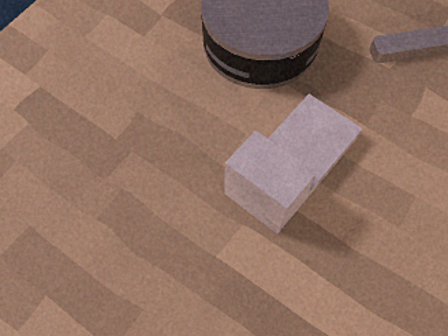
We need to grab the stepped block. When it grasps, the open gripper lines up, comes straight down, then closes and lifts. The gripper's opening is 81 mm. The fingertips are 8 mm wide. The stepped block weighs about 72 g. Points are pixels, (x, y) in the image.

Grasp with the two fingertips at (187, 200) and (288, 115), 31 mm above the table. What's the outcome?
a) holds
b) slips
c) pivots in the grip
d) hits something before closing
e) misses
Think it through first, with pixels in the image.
Way in: clear.
The fingers overlap it by 12 mm from their tips.
Width at the pads: 26 mm
Once gripped, the pads press on it head-on.
Weight: about 72 g
Center of mass: (283, 168), 26 mm horizontally from the middle of where it's gripped
The pads can hold that.
Answer: a
